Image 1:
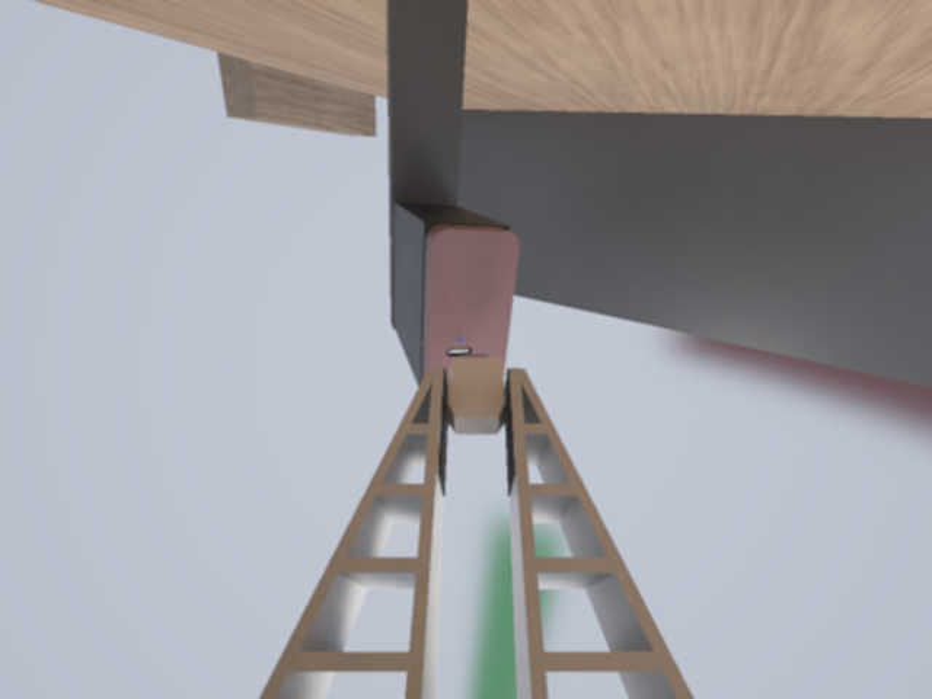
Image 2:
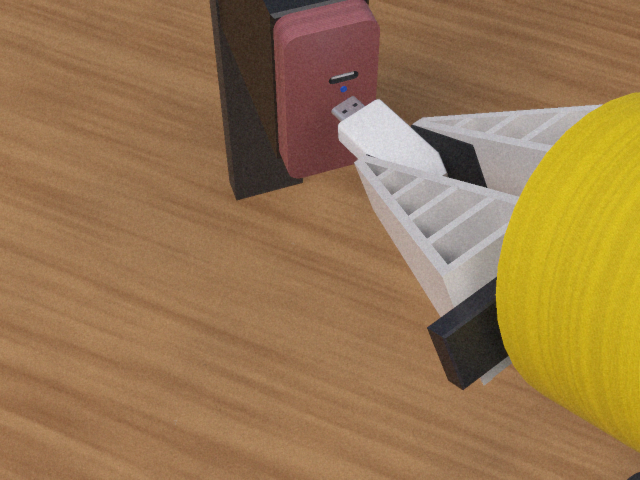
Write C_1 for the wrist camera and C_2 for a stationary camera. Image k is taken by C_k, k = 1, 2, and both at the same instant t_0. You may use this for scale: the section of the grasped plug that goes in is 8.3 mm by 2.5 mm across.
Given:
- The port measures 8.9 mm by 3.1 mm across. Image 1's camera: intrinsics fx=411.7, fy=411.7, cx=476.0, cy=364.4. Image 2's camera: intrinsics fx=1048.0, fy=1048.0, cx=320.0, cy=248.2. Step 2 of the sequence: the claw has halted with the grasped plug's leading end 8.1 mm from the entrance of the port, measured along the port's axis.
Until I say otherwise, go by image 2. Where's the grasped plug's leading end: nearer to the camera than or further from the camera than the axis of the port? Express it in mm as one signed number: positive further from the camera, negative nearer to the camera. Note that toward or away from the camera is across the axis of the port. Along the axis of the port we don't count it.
0.5

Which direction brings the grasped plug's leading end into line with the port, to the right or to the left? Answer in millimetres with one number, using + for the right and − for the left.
3.5

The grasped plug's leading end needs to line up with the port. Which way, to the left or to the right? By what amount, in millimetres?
right, 3.5 mm

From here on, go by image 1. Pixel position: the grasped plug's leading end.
(476, 357)

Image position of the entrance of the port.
(459, 352)

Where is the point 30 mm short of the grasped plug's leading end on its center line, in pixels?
(476, 408)

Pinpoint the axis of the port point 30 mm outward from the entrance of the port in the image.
(490, 396)

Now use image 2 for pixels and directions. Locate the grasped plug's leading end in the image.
(342, 104)

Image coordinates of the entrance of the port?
(343, 77)

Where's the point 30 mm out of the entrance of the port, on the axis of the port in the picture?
(382, 154)

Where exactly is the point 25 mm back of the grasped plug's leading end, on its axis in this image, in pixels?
(400, 158)

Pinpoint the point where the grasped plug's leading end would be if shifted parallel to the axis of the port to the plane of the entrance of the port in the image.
(332, 84)

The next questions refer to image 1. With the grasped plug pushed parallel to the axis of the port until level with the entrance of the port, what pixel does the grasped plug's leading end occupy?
(468, 347)
